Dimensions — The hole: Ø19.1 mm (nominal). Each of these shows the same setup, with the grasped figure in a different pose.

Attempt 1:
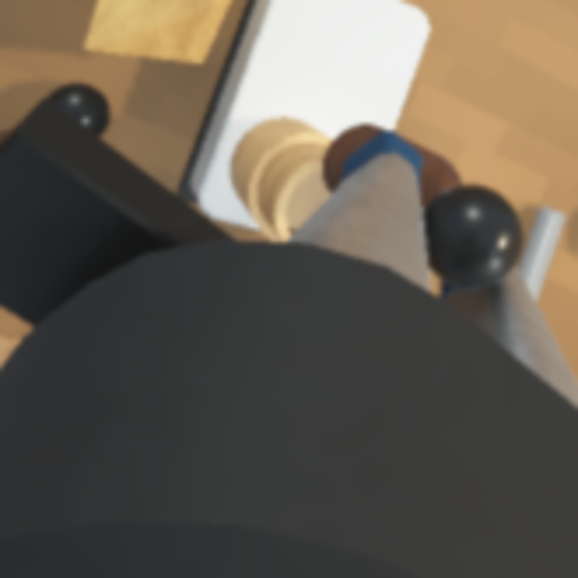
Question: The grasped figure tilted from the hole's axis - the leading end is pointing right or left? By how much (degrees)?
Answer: left, 1°
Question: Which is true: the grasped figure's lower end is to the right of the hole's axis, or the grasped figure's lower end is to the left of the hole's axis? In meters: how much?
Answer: right, 0.0073 m
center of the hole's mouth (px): x=328, y=211

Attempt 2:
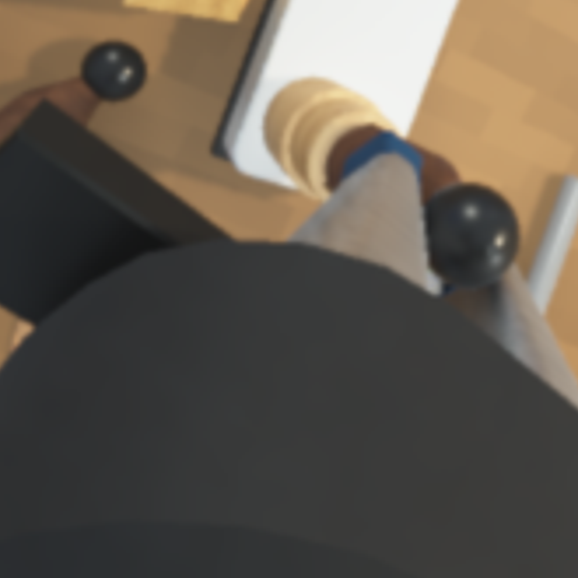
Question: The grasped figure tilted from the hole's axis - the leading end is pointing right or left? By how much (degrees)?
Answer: left, 1°
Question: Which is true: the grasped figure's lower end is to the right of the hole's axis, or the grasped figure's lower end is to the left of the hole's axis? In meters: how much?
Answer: right, 0.0001 m
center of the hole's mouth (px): x=360, y=163

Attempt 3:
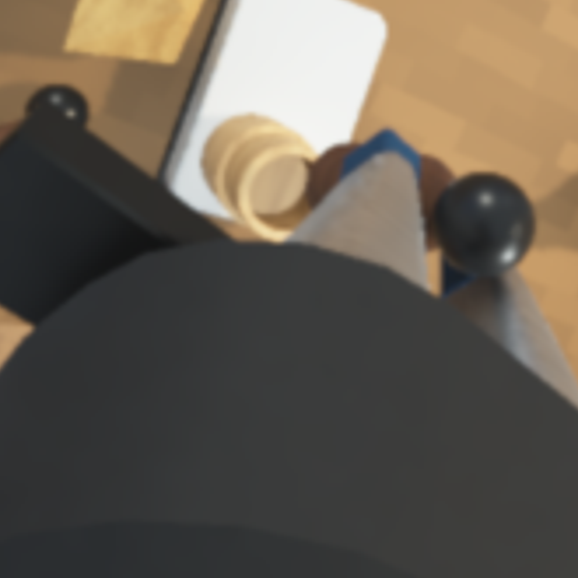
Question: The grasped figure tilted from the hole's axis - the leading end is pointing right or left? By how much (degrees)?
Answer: left, 7°
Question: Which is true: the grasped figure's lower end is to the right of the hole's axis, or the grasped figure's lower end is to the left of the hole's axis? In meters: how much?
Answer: right, 0.0065 m
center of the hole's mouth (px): x=288, y=193

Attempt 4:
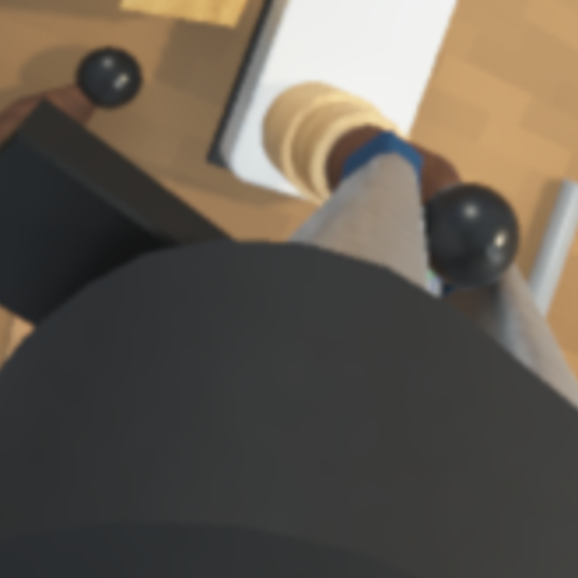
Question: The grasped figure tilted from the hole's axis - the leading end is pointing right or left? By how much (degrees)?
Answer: 0°
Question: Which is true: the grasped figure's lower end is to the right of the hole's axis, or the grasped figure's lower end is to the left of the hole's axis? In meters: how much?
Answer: 0.0000 m
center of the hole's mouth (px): x=363, y=165

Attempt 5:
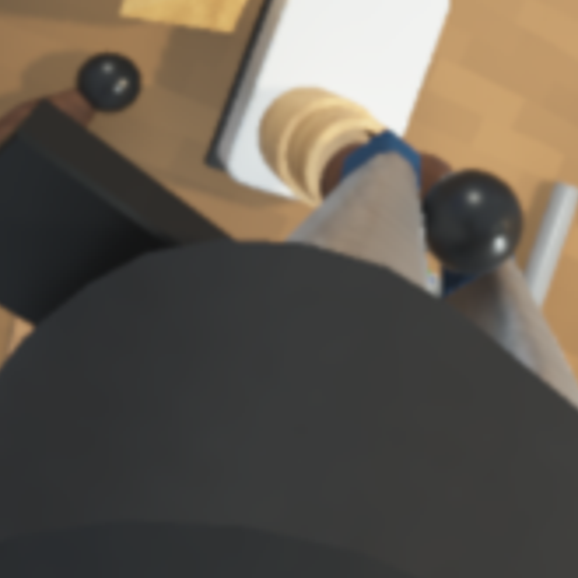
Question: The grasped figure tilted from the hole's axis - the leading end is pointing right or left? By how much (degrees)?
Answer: left, 2°
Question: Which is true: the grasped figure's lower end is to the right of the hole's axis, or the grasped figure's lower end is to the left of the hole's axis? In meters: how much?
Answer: left, 0.0015 m
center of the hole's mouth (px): x=356, y=169

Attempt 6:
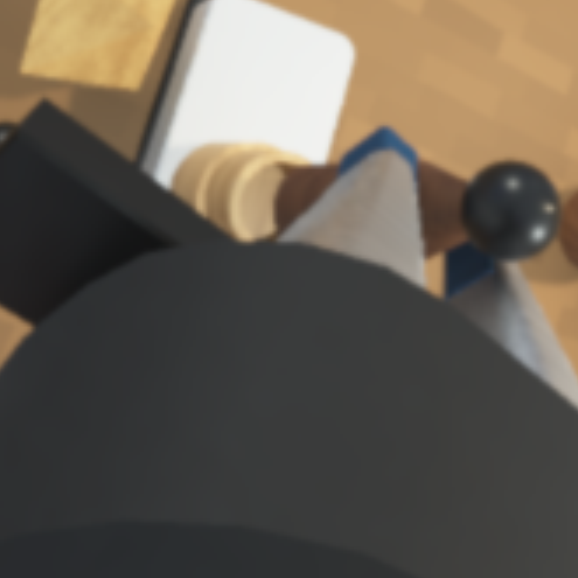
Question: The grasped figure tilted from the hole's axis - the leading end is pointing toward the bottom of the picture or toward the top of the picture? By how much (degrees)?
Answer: down, 7°
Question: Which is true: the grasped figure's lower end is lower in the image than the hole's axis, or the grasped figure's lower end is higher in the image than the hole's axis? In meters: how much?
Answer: lower, 0.0001 m
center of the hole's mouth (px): x=281, y=204

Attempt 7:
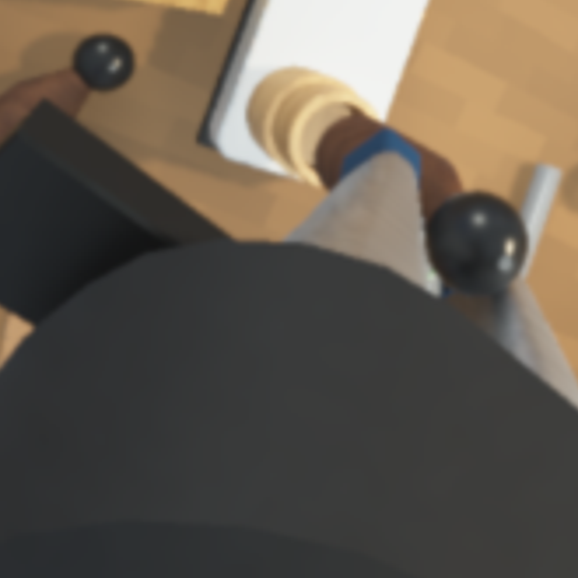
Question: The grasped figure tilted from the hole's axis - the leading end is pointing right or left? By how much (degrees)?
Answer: left, 5°
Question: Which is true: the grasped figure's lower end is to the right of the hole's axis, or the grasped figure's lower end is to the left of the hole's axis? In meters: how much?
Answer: left, 0.0019 m
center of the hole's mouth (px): x=338, y=141

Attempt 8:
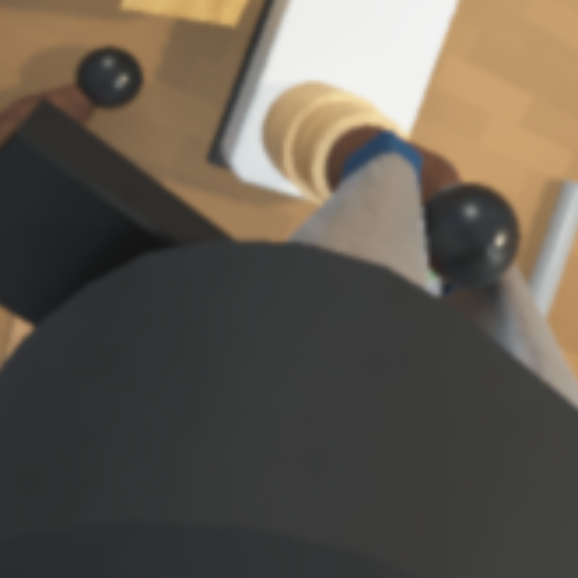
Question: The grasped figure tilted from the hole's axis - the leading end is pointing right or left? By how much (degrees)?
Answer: 0°
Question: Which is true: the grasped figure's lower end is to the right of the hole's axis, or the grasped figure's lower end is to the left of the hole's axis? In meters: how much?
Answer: left, 0.0001 m
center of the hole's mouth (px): x=365, y=166
